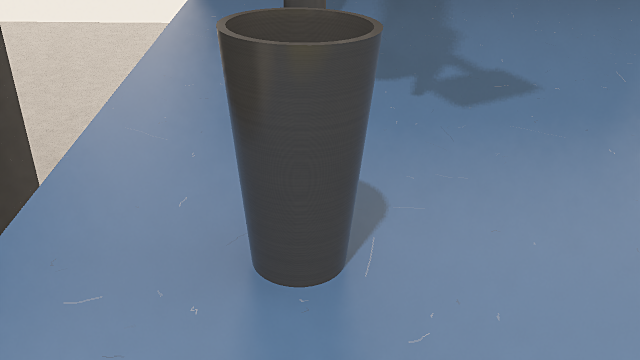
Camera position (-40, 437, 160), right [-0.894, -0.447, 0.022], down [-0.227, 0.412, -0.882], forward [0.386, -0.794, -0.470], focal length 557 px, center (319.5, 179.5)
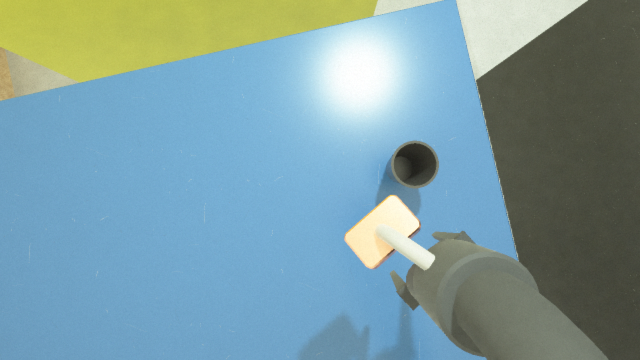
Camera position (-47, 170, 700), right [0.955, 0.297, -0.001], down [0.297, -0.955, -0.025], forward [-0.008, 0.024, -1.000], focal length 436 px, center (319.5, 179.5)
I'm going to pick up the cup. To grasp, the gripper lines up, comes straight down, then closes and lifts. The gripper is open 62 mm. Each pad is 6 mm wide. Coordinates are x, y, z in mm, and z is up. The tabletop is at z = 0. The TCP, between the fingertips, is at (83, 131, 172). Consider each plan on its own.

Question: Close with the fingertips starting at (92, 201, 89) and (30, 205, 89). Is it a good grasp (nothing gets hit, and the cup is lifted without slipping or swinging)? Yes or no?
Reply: No

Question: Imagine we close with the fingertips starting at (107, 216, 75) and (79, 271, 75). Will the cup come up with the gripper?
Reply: No

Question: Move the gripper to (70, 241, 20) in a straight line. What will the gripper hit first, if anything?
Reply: The cup

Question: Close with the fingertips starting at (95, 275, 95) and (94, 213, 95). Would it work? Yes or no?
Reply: No

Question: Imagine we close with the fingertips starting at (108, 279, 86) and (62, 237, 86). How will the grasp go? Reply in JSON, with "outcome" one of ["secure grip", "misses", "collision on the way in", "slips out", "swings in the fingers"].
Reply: {"outcome": "secure grip"}

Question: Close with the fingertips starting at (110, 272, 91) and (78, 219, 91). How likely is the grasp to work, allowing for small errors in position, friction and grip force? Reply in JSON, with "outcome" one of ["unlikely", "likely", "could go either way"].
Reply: {"outcome": "unlikely"}

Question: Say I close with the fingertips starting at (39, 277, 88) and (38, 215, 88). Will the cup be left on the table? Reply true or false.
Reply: true

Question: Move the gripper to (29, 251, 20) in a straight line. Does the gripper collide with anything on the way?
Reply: Yes

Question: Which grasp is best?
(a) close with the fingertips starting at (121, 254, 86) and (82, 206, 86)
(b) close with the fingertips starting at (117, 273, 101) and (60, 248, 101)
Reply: (b)

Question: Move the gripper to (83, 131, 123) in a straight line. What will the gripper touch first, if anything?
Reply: Nothing

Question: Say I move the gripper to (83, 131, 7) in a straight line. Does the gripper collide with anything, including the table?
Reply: No.

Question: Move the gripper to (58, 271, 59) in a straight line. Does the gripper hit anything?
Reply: Yes.

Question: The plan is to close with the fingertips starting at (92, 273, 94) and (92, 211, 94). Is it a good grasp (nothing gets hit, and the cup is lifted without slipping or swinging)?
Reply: No

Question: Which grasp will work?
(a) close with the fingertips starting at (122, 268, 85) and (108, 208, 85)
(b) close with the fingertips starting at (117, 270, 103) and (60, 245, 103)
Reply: (b)
